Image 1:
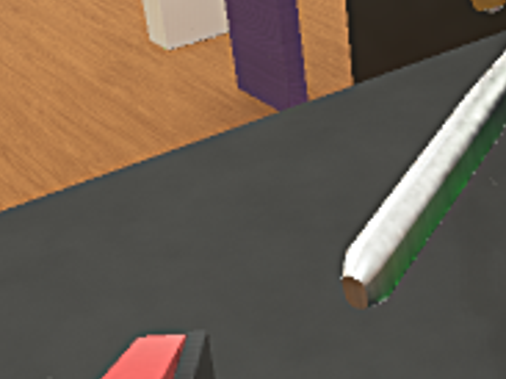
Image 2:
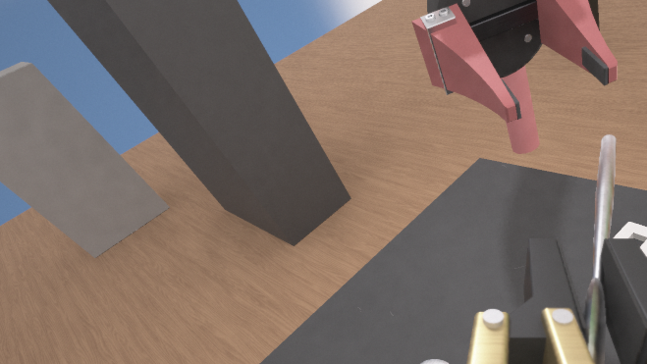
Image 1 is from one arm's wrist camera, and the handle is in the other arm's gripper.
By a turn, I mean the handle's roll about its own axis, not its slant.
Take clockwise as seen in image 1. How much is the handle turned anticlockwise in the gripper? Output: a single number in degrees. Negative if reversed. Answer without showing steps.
-12
